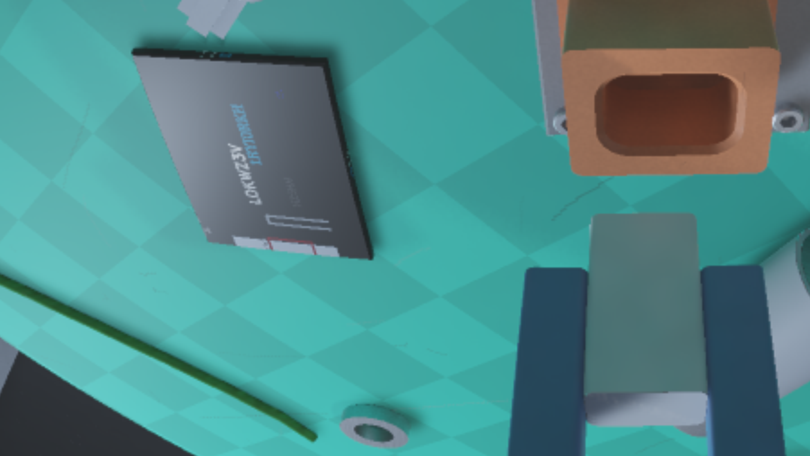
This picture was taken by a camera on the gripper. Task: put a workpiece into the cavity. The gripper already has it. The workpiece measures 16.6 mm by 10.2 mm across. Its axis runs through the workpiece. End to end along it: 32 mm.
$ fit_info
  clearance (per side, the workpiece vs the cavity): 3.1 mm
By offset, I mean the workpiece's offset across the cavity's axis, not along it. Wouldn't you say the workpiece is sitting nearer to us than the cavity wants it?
No
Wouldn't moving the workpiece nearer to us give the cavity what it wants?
Yes
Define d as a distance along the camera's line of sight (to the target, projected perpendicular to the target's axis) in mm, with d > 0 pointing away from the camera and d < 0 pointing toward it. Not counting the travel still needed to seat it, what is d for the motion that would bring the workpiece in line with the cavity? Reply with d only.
-8.2
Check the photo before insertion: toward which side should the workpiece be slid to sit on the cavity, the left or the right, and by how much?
The right, 4.9 mm
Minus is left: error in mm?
-4.9 mm
